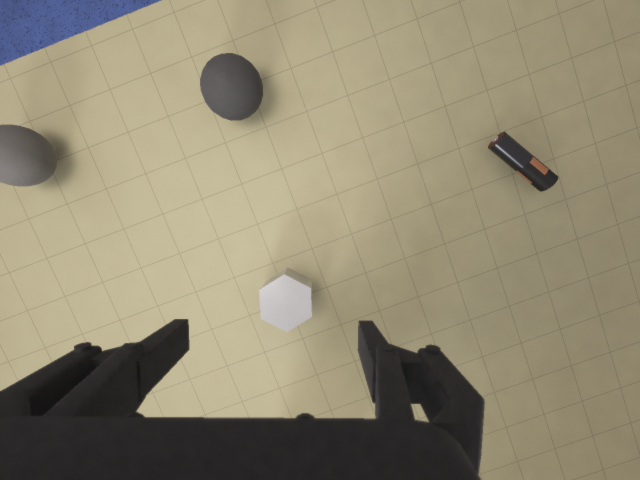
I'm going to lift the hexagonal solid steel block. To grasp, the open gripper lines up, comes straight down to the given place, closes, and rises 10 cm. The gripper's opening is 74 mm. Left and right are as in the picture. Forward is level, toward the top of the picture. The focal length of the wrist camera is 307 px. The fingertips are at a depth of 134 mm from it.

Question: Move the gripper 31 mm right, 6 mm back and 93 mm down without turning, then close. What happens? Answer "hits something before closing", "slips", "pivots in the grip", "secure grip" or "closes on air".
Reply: hits something before closing

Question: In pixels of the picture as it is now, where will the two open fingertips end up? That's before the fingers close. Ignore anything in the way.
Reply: (283, 292) and (383, 292)

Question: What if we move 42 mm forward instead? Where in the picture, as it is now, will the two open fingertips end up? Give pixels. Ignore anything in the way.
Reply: (184, 238) and (359, 240)

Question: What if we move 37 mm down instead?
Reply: (216, 307) and (349, 308)
